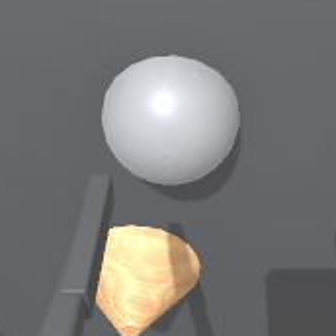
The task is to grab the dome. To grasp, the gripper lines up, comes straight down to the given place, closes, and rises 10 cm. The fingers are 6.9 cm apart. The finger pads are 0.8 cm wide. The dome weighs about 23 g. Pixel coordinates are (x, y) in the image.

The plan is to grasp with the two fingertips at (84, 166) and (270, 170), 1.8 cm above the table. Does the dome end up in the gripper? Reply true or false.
false
